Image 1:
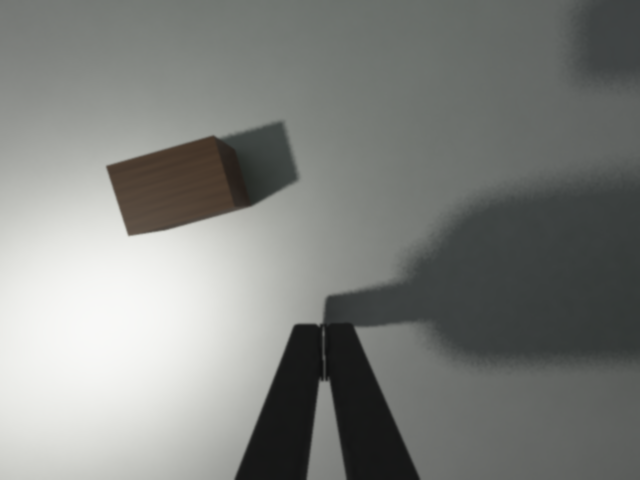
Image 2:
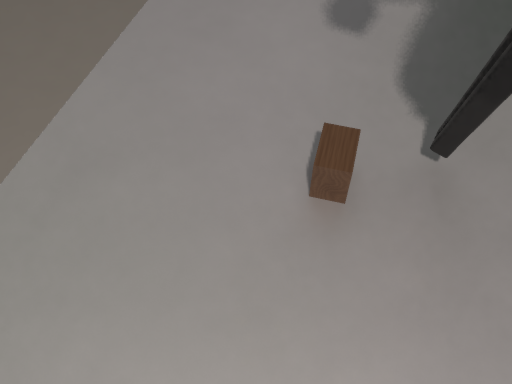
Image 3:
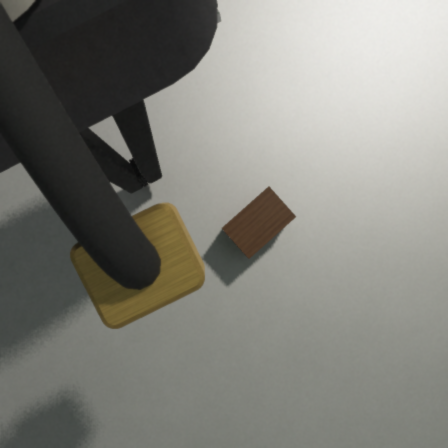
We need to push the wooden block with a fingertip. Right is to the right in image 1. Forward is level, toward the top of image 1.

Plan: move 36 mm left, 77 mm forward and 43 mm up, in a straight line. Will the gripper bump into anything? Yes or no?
No
